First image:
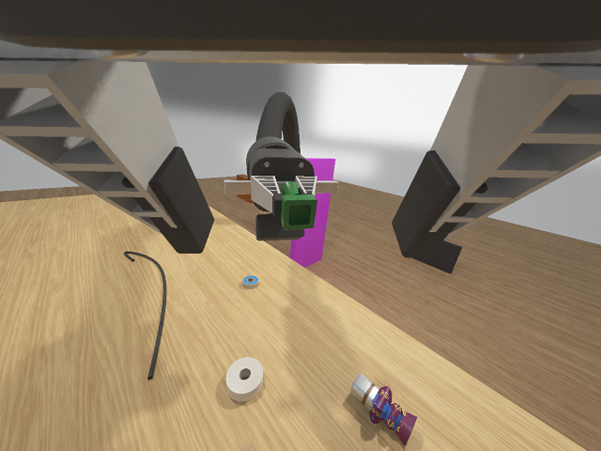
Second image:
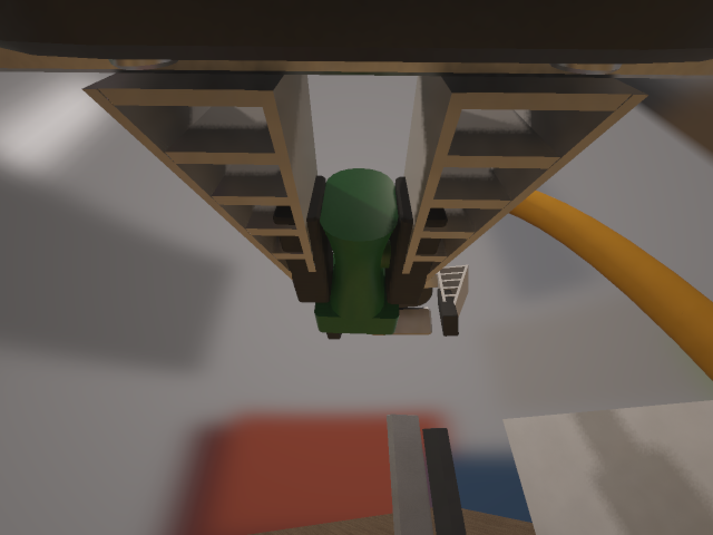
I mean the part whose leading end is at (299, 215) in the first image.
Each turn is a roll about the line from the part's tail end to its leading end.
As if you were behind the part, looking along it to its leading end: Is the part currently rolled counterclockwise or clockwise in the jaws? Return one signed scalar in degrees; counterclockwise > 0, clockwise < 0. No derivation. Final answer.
-1
